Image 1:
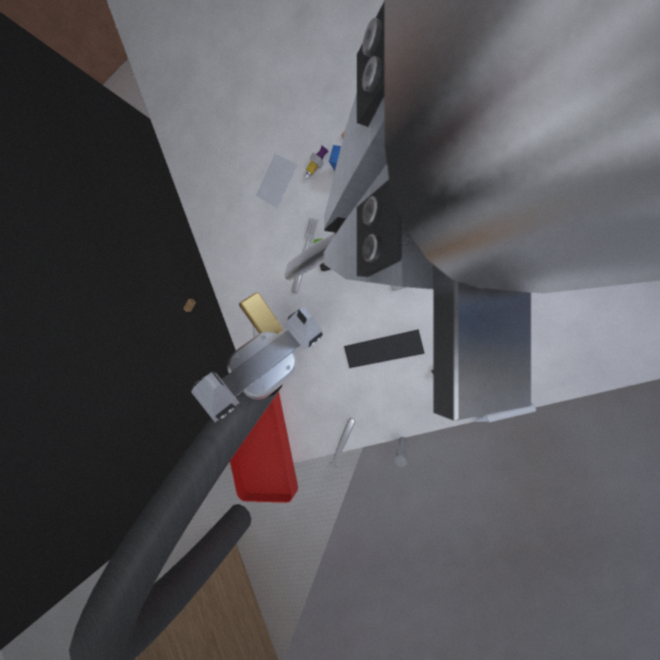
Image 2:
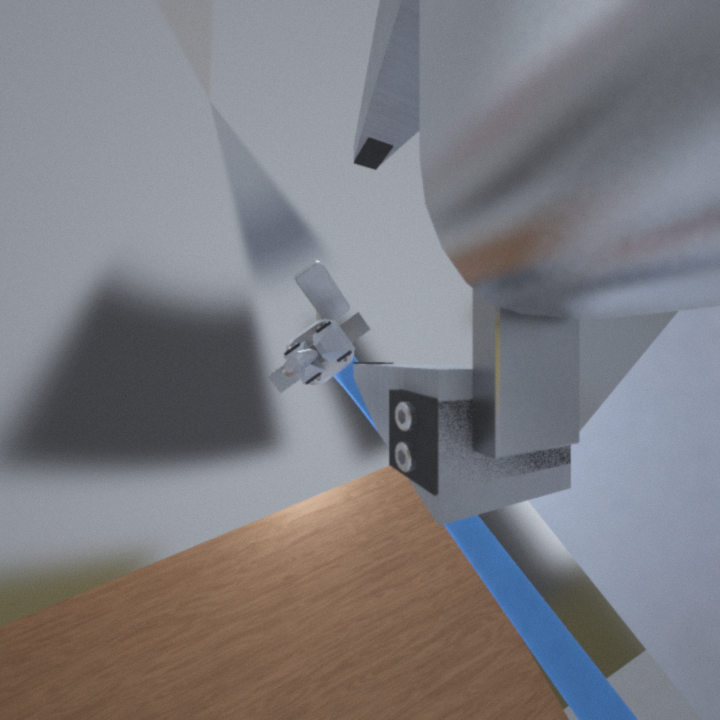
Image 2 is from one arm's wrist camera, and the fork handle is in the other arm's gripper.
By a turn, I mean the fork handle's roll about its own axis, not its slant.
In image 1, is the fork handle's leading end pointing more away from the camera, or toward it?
away

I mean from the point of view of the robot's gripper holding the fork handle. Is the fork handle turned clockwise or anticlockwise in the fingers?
clockwise
